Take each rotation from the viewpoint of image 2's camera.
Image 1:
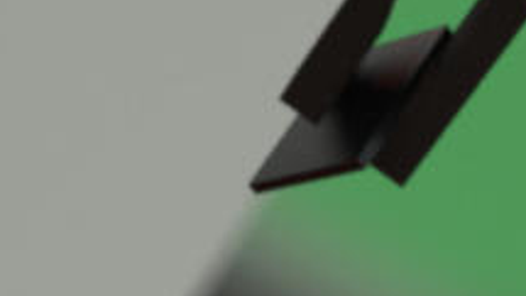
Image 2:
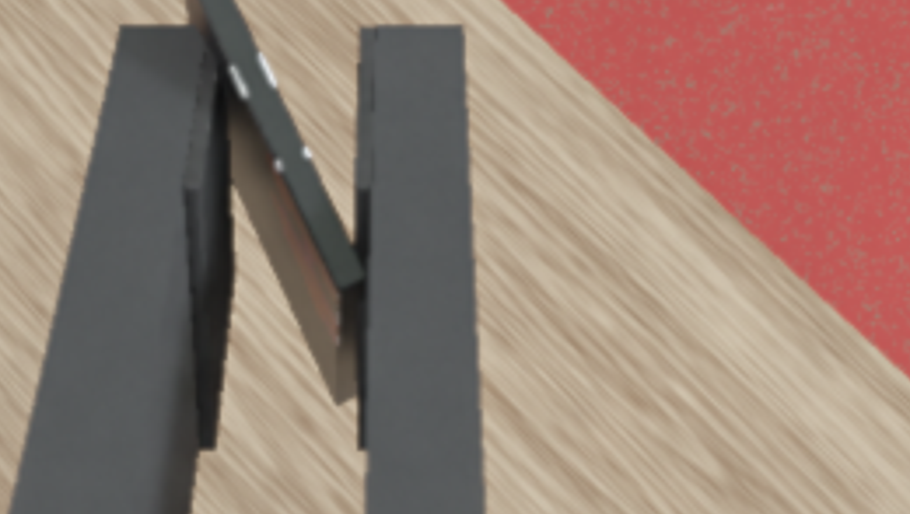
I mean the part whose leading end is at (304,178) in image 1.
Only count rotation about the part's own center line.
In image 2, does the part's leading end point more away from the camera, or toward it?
away
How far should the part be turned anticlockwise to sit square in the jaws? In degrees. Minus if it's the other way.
-26
